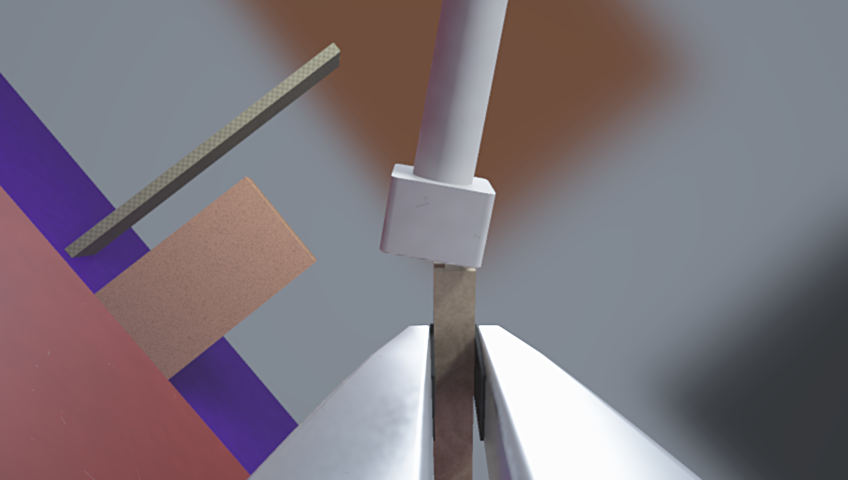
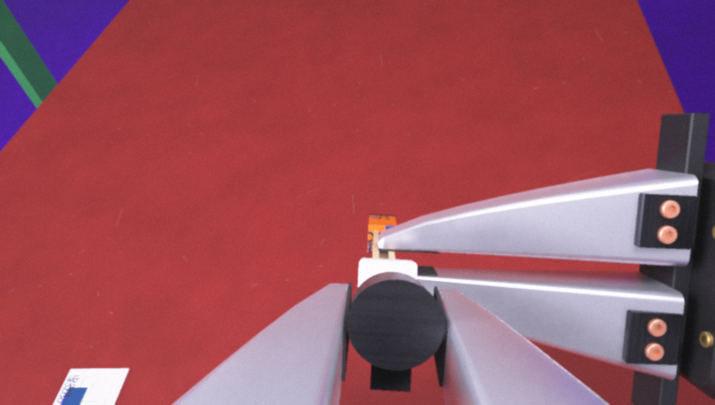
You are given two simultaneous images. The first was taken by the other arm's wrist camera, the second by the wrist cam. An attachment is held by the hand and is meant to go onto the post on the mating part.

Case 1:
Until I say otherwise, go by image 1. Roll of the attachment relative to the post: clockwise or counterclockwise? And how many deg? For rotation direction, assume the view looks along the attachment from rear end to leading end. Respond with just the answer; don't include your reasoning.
0°

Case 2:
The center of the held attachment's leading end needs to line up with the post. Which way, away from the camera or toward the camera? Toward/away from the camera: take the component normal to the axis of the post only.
Away

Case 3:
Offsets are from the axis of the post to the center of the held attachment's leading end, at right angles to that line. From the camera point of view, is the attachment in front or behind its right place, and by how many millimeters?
In front, 1.0 mm

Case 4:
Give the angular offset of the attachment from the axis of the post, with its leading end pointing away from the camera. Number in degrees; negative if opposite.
0

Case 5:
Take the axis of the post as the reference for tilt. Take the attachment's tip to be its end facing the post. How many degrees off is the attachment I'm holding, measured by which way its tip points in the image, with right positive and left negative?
-10°

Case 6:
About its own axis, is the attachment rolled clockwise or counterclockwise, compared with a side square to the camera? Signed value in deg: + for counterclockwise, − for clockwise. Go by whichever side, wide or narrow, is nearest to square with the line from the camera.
3
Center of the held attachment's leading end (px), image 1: [429, 248]
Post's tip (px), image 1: [454, 265]
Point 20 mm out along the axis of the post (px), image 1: [455, 150]
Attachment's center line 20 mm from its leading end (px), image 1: [450, 133]
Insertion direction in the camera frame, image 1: [0.00, 0.97, 0.23]
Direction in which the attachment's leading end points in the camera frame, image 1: [-0.17, 0.96, 0.22]
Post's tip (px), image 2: [383, 269]
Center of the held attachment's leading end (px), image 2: [385, 286]
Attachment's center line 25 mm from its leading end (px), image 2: [388, 294]
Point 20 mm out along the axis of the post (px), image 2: [384, 286]
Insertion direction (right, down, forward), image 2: [0.03, -0.12, 0.99]
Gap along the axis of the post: 3.3 mm
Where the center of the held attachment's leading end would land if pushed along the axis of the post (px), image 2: [385, 283]
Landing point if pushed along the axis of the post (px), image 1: [429, 267]
